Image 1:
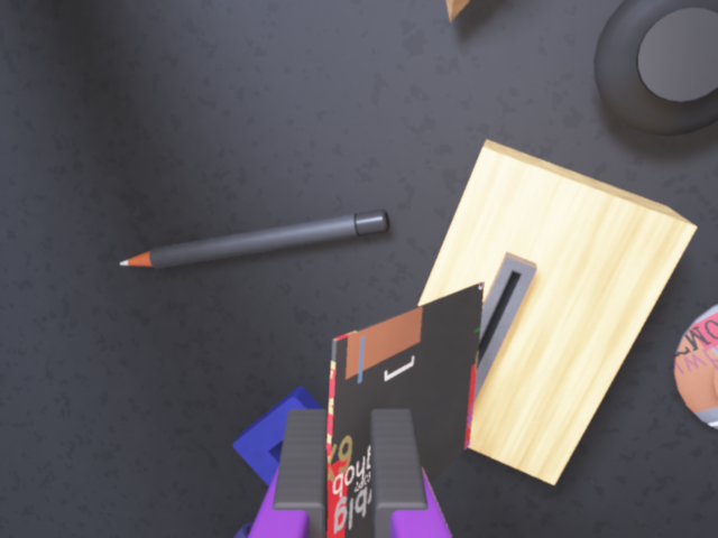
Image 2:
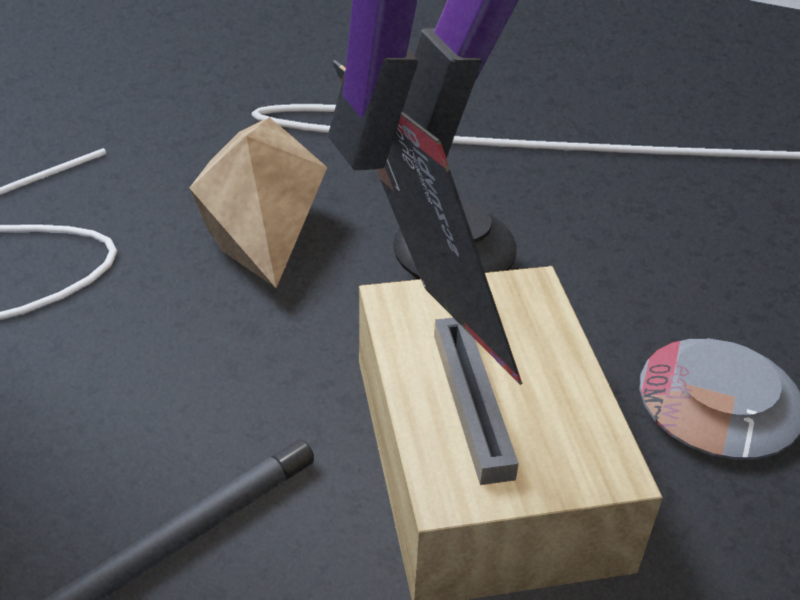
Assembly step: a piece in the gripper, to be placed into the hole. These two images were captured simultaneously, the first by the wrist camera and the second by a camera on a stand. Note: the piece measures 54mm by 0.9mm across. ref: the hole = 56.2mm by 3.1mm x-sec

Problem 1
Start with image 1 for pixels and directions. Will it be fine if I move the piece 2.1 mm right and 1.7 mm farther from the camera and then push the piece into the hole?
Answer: No. Swing the piece's back end 18 degrees right and 7 degrees farther from the camera, pivoting on its tip. Roll it 19 degrees clockwise, as seen from its back end. Then make that move, and guide it straight in.
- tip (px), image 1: [476, 364]
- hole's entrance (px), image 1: [484, 344]
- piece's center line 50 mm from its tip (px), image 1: [406, 414]
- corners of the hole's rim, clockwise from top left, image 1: [512, 271], [521, 275], [458, 411], [450, 407]
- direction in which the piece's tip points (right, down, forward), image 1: [0.52, -0.11, 0.85]
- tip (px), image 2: [470, 333]
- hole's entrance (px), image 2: [473, 386]
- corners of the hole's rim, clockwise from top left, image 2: [449, 325], [457, 324], [502, 454], [491, 456]
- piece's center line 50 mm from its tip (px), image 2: [423, 209]
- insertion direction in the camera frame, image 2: [-0.03, 0.75, 0.66]
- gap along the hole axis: 22.0 mm
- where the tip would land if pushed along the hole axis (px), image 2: [465, 384]
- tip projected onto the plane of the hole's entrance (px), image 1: [478, 338]
